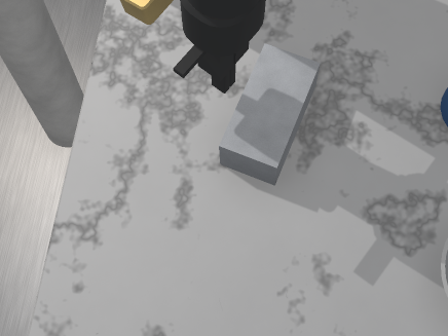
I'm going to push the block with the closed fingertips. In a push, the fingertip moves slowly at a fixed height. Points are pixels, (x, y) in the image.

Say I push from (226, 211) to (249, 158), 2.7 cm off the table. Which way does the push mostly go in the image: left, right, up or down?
up

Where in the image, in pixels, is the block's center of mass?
(269, 114)

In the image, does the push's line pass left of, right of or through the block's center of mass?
Through it

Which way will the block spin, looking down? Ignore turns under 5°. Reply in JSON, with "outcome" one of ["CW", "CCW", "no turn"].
{"outcome": "no turn"}
